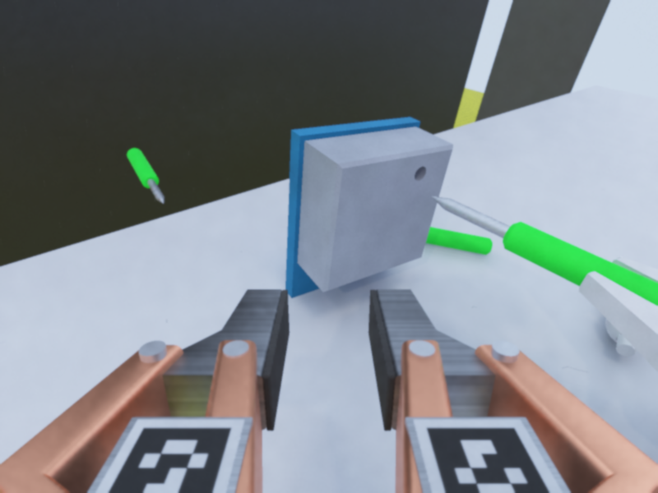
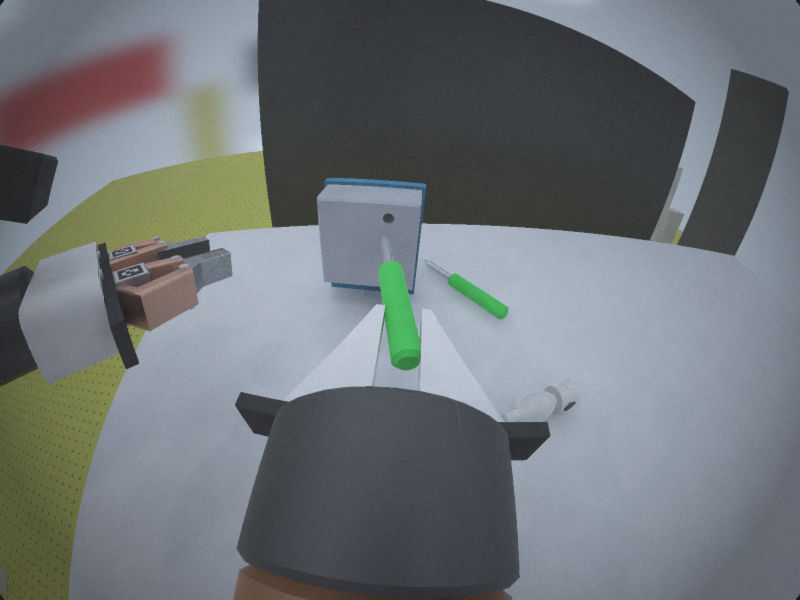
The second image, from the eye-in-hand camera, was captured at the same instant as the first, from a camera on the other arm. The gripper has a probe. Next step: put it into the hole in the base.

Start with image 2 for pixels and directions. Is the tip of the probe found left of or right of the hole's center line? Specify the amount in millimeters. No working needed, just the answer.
0.4 mm left

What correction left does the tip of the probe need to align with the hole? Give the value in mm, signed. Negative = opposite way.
-0.4

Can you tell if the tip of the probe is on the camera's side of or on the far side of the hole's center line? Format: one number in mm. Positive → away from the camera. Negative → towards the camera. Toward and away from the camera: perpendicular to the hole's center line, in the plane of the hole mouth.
6.6

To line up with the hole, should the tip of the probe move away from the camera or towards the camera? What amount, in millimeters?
6.6 mm towards

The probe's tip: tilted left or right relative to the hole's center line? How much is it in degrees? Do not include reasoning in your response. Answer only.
11.7° left

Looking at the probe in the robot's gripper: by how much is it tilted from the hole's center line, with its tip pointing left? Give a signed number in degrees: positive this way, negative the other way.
11.7
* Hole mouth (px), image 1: (420, 173)
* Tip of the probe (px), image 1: (431, 196)
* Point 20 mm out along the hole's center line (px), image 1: (451, 191)
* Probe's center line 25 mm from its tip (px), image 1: (480, 219)
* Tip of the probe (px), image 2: (383, 235)
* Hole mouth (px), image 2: (388, 218)
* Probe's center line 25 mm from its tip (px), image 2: (387, 256)
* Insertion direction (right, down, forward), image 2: [0.07, -0.64, 0.77]
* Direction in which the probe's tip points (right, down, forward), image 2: [-0.13, -0.65, 0.75]
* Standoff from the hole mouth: 11.5 mm
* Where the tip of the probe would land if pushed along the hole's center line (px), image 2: (385, 227)
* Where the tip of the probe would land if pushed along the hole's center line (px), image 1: (415, 186)
